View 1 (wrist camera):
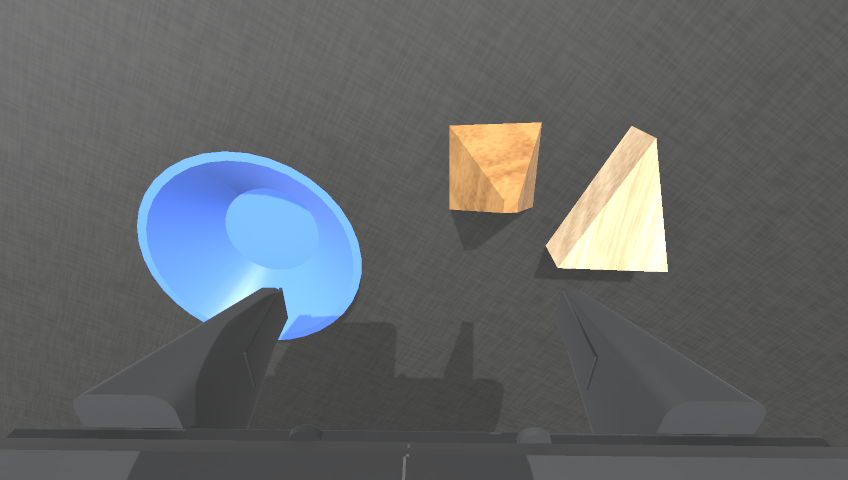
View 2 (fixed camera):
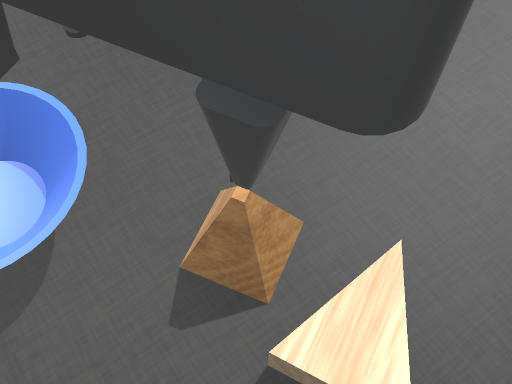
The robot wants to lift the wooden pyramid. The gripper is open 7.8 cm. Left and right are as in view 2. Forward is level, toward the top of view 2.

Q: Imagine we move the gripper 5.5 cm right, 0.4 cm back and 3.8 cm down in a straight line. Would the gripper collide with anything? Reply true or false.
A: false
